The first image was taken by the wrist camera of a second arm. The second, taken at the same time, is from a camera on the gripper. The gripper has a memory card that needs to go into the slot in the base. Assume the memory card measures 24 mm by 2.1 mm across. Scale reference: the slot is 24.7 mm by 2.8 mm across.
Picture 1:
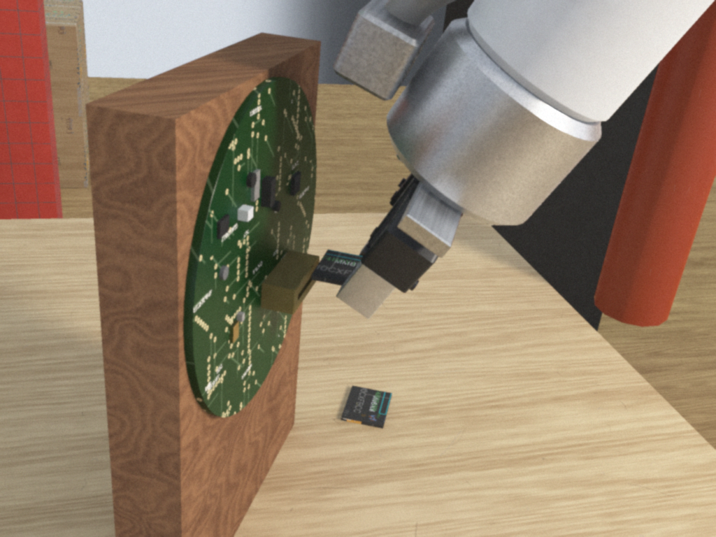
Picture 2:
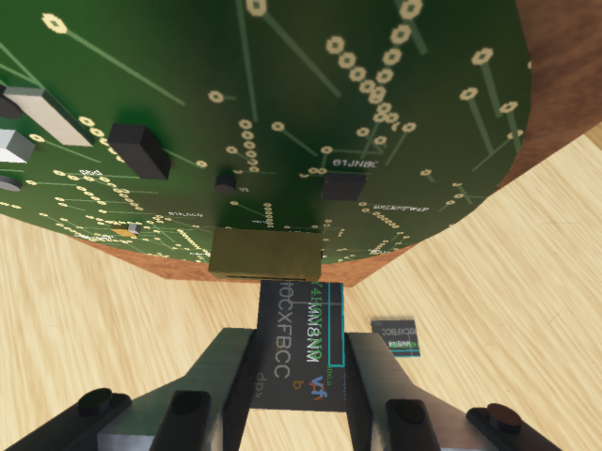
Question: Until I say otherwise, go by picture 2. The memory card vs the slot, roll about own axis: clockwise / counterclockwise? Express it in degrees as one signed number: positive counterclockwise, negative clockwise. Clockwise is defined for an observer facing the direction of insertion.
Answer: 3

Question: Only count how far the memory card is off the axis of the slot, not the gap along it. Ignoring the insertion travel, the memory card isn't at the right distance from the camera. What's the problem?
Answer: It's too close to the camera.

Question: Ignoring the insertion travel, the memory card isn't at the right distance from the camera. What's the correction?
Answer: Move it farther from the camera.

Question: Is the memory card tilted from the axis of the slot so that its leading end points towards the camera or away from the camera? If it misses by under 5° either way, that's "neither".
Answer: neither

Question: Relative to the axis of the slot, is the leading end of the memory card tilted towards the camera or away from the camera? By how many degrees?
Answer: 0°
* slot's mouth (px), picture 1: (307, 284)
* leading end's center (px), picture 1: (319, 263)
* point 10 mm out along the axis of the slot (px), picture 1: (330, 289)
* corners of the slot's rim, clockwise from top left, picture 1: (316, 268), (316, 274), (297, 301), (298, 294)
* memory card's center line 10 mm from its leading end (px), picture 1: (342, 268)
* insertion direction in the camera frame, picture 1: [-0.97, -0.19, 0.17]
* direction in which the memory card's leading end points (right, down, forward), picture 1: [-0.97, -0.19, 0.17]
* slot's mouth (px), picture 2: (266, 278)
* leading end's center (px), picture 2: (302, 281)
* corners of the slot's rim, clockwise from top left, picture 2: (225, 275), (306, 279), (305, 280), (226, 277)
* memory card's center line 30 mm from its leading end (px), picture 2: (298, 400)
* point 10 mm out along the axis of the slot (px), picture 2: (263, 311)
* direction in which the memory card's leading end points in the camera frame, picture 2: [0.03, -0.93, 0.37]
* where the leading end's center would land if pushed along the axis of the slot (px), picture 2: (302, 276)
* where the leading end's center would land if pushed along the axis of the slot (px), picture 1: (316, 263)
